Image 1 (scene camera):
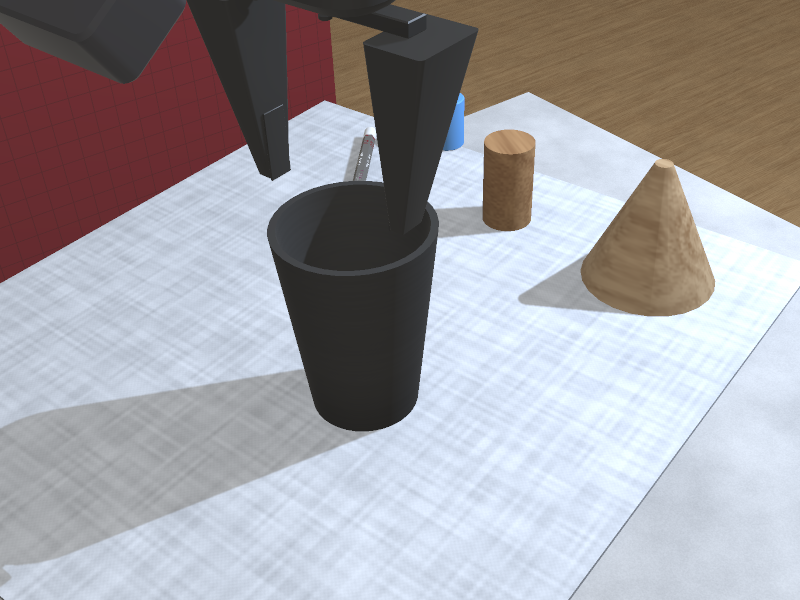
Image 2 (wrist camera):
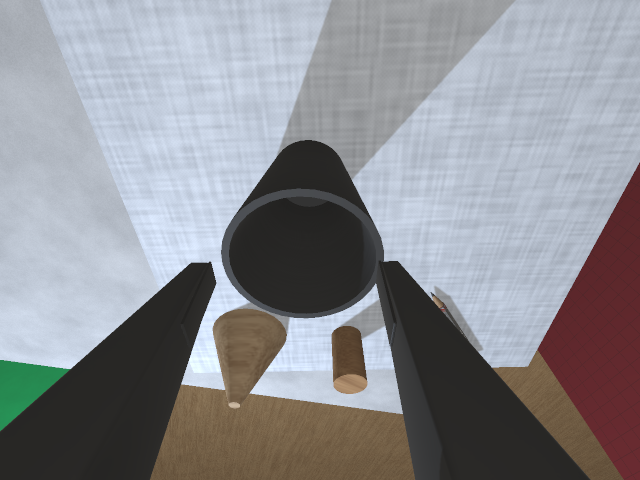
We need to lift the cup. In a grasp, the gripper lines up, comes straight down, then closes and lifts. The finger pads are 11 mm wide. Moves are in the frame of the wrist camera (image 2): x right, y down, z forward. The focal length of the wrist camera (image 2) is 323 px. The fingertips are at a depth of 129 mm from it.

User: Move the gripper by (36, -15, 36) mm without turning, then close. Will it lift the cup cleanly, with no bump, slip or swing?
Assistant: Yes

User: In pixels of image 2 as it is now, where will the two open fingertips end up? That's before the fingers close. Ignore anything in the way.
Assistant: (307, 235) and (434, 234)
